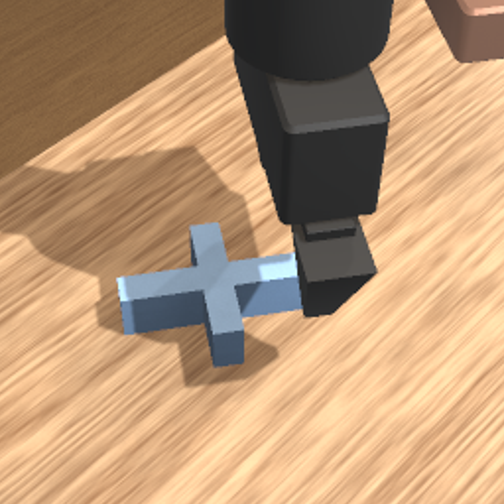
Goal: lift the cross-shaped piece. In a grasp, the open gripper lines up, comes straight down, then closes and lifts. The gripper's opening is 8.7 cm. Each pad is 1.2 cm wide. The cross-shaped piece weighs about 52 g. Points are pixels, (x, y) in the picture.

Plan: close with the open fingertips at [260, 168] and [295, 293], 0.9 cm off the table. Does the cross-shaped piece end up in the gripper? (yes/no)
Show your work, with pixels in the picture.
Way in: a finger hits the cross-shaped piece at [286, 273].
Answer: no
